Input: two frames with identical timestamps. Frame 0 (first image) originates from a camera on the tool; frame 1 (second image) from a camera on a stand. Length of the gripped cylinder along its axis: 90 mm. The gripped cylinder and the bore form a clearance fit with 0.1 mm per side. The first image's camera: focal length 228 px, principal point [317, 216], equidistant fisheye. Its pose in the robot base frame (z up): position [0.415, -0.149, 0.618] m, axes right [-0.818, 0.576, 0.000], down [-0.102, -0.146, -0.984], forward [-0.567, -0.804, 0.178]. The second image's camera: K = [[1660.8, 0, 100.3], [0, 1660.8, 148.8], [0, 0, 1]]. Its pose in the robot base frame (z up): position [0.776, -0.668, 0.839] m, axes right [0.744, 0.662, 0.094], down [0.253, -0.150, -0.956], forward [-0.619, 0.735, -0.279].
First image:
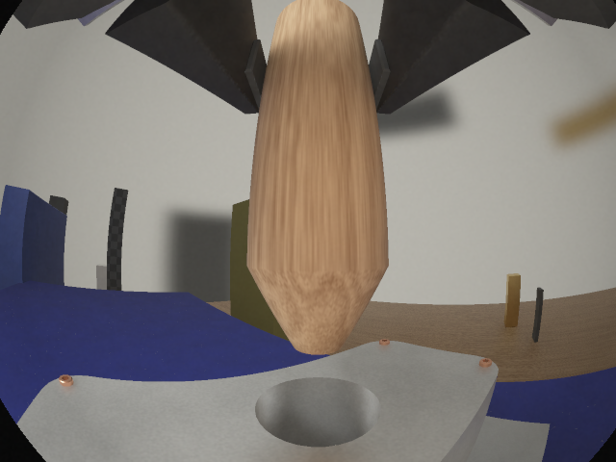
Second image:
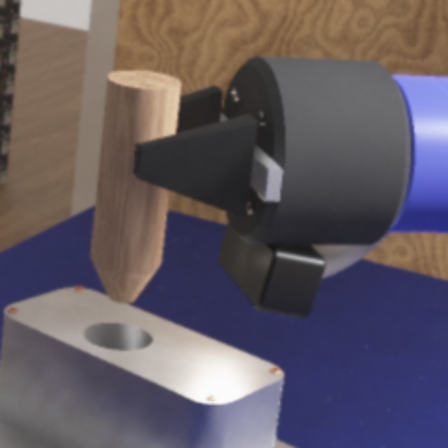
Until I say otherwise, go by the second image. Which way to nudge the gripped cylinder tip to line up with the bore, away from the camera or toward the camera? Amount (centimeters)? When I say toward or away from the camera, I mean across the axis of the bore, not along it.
0.00 cm
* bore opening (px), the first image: [317, 405]
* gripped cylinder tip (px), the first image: [317, 345]
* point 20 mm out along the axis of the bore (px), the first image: [318, 329]
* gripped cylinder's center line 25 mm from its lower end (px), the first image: [317, 226]
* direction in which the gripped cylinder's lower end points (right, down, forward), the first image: [0.00, 0.98, -0.18]
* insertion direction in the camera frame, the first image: [0.00, 0.98, -0.18]
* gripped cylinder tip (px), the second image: [121, 298]
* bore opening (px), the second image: [117, 336]
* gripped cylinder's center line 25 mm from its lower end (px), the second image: [127, 239]
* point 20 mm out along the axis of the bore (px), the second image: [122, 289]
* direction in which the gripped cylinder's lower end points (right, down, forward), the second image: [-0.09, 0.96, 0.28]
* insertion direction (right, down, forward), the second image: [-0.09, 0.96, 0.28]
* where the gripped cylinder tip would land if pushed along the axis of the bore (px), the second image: [117, 336]
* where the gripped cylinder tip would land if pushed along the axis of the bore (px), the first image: [317, 405]
